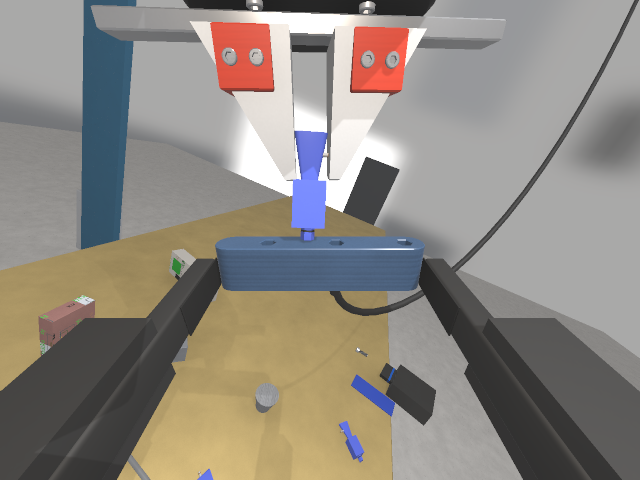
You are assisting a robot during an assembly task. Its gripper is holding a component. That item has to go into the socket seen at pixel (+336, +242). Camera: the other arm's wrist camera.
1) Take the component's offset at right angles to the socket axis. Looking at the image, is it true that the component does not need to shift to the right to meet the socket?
No
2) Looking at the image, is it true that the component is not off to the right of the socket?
Yes
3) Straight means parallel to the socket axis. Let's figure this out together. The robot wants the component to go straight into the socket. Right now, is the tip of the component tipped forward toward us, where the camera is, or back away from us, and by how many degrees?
Forward toward us, 14 degrees.
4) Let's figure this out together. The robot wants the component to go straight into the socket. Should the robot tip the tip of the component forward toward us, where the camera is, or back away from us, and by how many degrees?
Back away from us, 14 degrees.
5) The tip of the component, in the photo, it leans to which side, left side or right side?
left
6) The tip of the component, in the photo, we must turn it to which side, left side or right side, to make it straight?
right
